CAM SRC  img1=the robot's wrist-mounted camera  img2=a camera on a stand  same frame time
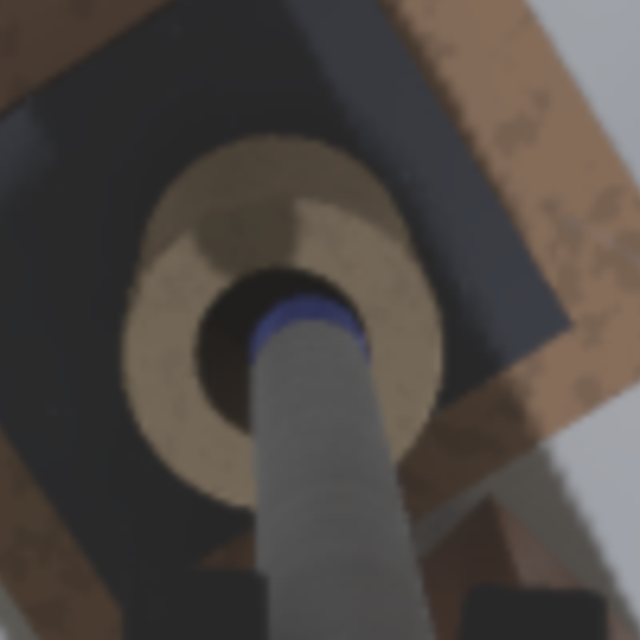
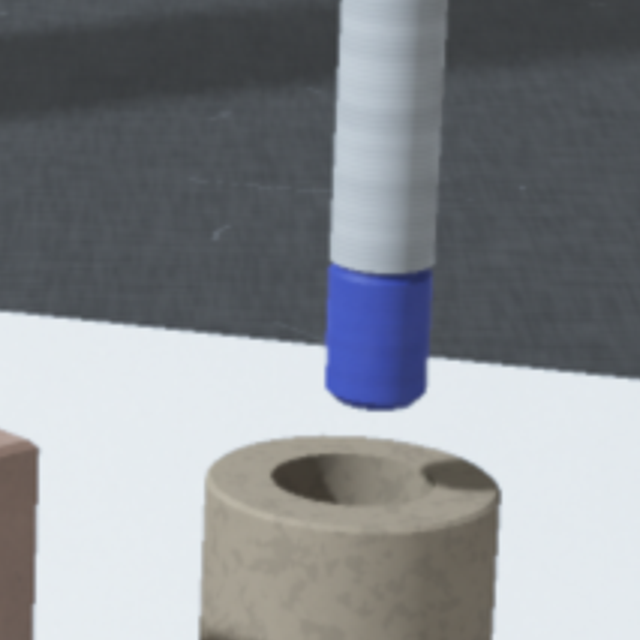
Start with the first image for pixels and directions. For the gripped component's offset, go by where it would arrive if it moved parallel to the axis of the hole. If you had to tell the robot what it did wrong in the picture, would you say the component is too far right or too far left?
I'd say it's too far right.

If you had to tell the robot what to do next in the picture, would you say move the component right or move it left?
I'd say move it left.

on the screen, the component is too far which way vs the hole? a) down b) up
b

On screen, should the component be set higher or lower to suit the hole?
lower
